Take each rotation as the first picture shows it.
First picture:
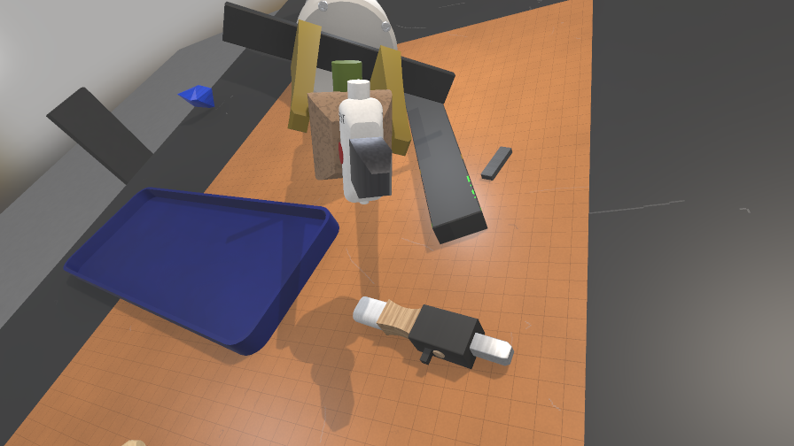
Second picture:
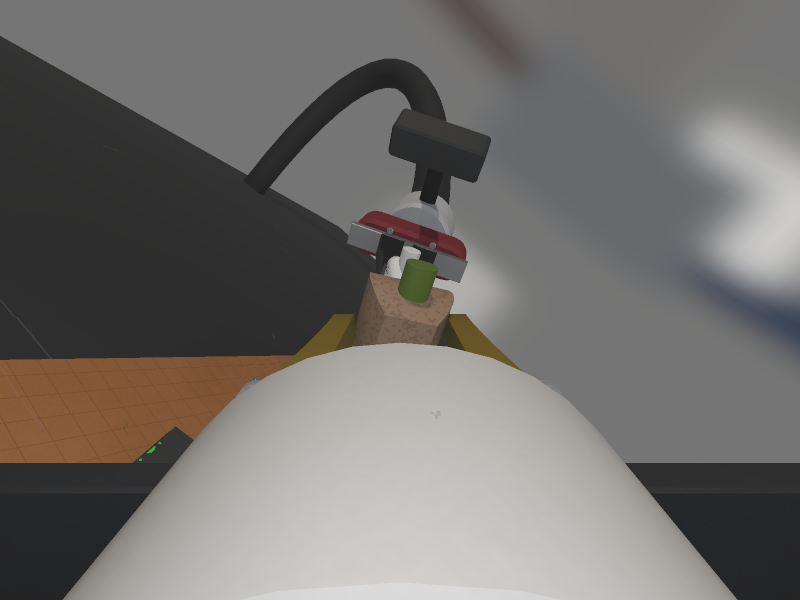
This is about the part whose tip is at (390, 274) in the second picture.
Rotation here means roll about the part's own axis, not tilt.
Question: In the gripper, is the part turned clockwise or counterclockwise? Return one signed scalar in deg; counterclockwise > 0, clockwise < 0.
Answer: 16.3
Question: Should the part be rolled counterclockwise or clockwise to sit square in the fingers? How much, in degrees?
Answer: Clockwise, 16.3°
